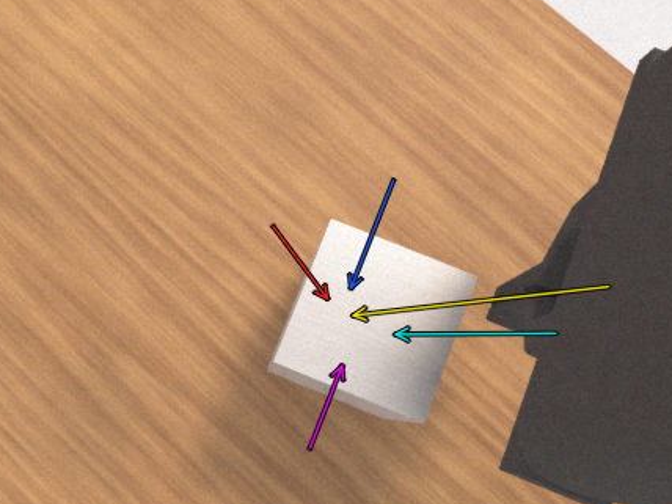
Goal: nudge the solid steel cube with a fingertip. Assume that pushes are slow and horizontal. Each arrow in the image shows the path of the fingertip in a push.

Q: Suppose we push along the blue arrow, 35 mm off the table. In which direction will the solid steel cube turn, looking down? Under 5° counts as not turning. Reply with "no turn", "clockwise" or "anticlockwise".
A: anticlockwise
